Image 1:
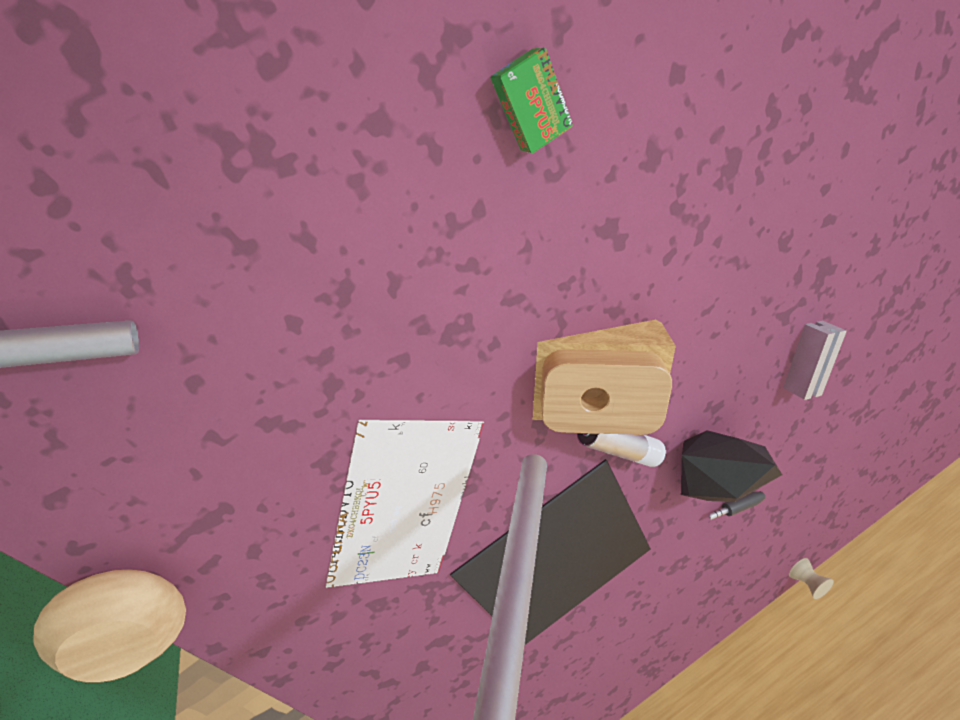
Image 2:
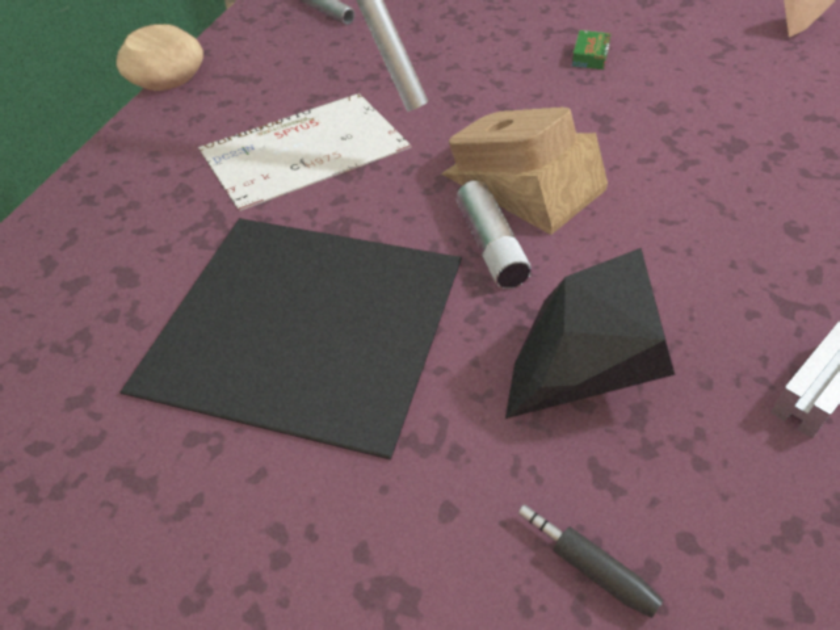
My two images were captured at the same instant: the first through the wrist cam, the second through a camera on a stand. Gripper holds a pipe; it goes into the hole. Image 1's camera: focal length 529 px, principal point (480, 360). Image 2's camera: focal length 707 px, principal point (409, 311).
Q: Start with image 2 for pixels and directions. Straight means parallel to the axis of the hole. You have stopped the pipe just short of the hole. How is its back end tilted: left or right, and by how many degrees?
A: Left, 5°
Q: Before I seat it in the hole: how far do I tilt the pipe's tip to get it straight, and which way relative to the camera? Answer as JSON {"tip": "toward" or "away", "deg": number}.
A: {"tip": "away", "deg": 6}
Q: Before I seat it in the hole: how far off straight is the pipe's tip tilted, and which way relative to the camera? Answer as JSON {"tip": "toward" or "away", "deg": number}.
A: {"tip": "toward", "deg": 6}
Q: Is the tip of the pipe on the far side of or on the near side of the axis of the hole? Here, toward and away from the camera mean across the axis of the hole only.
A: far side
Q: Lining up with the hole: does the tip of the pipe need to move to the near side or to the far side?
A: near side
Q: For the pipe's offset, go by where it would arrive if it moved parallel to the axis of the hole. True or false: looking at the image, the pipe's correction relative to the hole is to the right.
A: True
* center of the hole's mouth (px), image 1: (594, 400)
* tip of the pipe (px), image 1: (534, 464)
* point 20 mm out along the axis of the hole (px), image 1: (602, 429)
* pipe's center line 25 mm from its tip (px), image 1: (527, 509)
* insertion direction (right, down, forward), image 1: [0.05, -0.47, 0.88]
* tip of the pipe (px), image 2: (417, 106)
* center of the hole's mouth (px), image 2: (499, 125)
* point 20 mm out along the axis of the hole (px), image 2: (486, 80)
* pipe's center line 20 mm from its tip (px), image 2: (397, 61)
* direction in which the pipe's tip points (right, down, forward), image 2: [0.43, 0.83, 0.35]
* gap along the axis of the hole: 18.4 mm
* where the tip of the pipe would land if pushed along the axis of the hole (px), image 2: (431, 146)
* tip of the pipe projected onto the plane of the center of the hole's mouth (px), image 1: (532, 436)
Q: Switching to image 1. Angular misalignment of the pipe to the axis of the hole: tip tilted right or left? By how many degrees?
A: right, 8°
